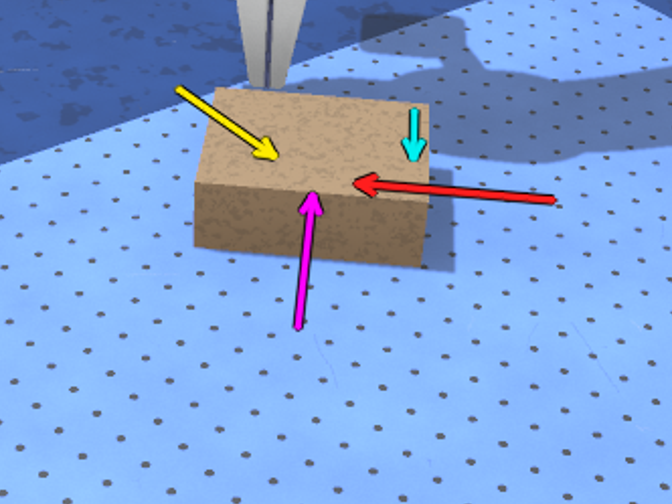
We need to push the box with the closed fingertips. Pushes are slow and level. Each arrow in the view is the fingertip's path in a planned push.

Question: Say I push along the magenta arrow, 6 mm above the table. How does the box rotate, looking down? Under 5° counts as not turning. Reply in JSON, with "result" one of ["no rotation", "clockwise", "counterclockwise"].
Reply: {"result": "no rotation"}
